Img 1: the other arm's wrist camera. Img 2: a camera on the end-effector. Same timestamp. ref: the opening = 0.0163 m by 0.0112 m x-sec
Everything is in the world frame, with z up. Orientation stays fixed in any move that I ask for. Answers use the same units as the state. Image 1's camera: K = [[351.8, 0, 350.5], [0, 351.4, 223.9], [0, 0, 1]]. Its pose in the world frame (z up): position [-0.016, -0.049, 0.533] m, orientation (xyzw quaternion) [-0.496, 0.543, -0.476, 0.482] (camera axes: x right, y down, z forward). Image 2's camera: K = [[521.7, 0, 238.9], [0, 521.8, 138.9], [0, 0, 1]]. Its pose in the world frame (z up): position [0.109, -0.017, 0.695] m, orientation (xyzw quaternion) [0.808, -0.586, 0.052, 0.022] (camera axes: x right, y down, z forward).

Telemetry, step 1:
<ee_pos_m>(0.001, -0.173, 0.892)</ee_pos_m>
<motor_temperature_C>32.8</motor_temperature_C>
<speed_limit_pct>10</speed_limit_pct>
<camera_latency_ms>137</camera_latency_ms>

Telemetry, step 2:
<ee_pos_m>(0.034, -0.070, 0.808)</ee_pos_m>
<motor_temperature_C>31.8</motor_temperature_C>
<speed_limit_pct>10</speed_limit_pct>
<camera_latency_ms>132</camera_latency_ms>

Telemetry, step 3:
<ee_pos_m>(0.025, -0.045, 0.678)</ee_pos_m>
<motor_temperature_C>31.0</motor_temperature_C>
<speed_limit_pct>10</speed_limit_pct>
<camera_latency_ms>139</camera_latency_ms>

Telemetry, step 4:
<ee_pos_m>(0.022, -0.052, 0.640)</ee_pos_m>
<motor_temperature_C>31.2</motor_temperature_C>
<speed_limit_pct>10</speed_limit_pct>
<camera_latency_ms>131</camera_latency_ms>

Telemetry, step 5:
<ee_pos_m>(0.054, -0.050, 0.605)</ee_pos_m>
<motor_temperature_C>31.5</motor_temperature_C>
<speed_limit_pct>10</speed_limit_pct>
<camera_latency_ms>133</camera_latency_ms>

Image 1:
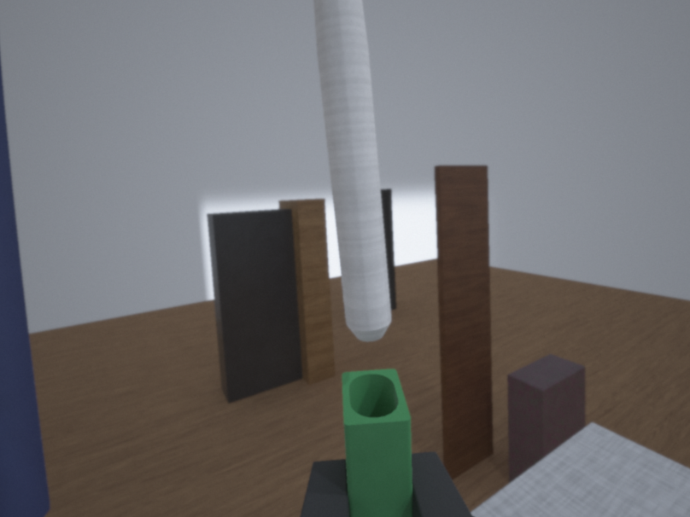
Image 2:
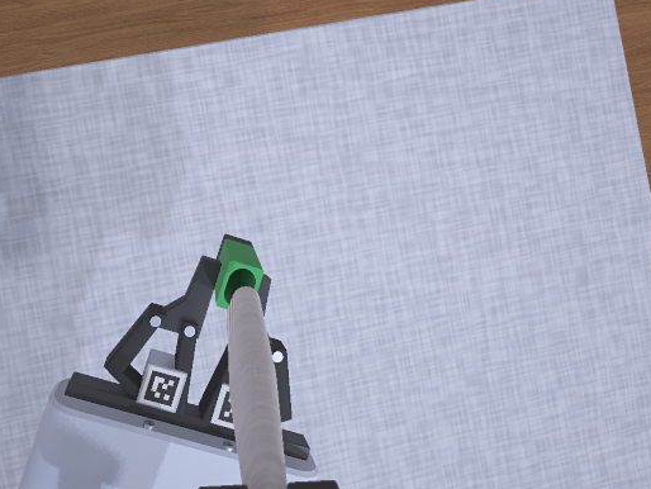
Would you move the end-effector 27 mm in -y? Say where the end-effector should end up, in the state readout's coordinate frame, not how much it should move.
(0.054, -0.077, 0.605)

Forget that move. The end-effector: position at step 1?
(0.001, -0.173, 0.892)

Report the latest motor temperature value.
31.5 C

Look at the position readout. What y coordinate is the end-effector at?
-0.050 m
